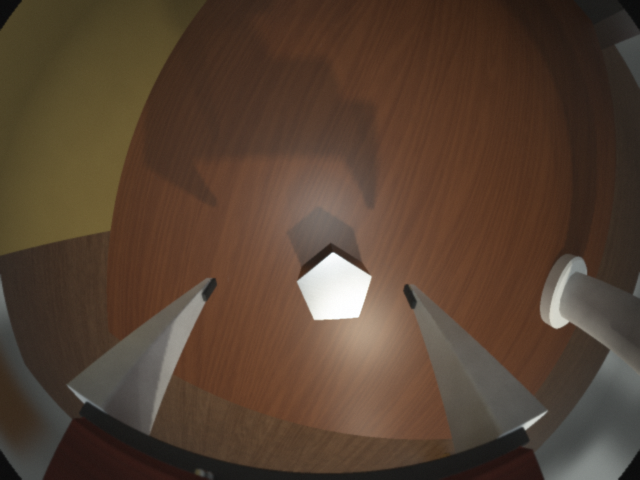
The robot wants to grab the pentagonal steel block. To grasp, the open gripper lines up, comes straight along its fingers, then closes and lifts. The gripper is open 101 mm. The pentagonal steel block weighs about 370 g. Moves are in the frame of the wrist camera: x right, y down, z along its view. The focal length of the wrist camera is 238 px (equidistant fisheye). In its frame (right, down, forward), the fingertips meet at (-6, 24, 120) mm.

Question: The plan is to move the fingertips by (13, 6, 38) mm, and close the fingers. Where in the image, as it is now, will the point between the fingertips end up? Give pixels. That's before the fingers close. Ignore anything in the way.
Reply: (330, 283)

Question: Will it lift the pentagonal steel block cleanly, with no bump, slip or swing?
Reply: Yes

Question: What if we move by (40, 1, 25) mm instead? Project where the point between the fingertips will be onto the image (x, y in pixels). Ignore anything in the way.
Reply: (374, 280)

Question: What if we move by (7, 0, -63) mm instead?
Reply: (324, 334)

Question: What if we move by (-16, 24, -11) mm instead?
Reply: (274, 337)

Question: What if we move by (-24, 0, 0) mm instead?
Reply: (263, 285)

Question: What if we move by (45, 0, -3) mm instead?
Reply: (395, 286)

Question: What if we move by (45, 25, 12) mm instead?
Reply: (385, 321)

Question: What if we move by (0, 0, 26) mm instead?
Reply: (310, 279)

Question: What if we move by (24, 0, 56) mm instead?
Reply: (344, 271)
